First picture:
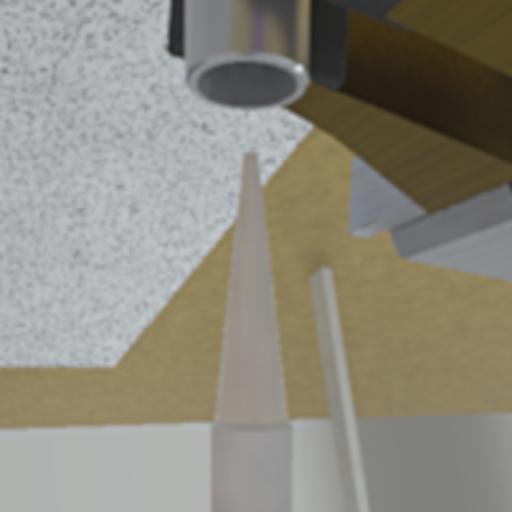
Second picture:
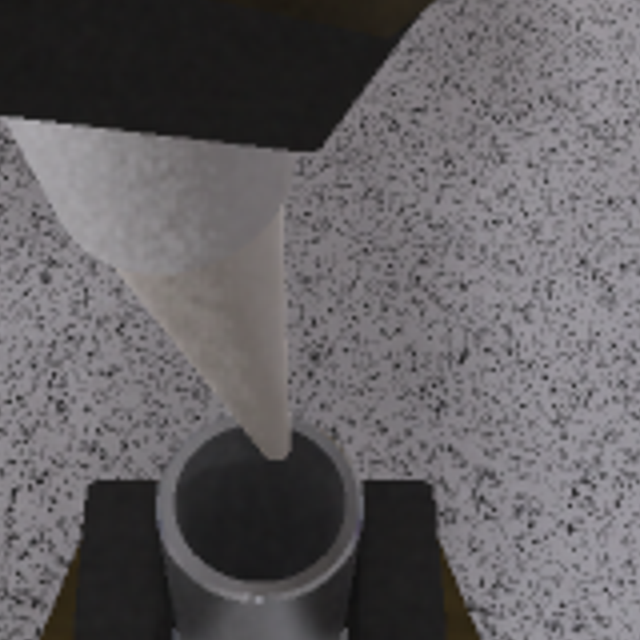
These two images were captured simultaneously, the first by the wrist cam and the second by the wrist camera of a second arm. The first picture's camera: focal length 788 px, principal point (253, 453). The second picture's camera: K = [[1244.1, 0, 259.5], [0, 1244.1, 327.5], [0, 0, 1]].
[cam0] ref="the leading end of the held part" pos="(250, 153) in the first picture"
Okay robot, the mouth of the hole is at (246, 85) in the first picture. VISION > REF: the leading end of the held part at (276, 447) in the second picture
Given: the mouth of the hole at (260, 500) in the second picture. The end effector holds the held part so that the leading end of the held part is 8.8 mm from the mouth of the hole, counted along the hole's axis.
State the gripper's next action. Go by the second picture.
Tilt the held part's tail end 8 deg to the right and 5 deg away from the viewer, pivoting on its leading end. Then slide it straight in.
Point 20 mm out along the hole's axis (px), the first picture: (245, 245)
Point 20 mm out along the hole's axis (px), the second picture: (260, 365)
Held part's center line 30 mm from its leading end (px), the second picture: (190, 214)
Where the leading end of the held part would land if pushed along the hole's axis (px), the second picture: (274, 500)
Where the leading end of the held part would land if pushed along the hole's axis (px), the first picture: (250, 82)
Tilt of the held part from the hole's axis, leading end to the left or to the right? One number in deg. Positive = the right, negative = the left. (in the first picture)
-1
